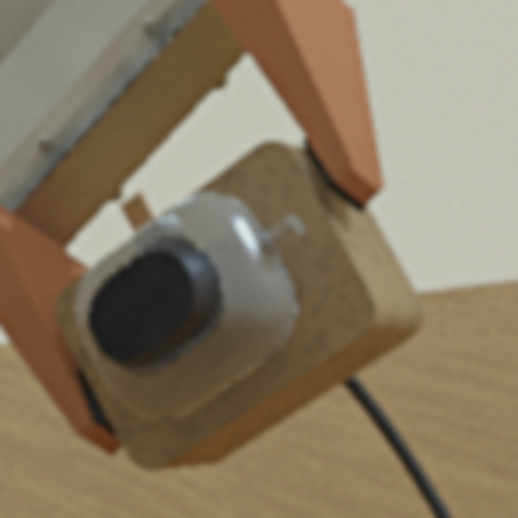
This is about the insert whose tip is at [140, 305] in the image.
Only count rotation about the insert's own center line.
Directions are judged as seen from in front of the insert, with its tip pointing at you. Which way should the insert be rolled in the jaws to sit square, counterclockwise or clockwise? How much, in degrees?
11 deg counterclockwise
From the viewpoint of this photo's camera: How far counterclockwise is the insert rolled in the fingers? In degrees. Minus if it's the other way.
-11
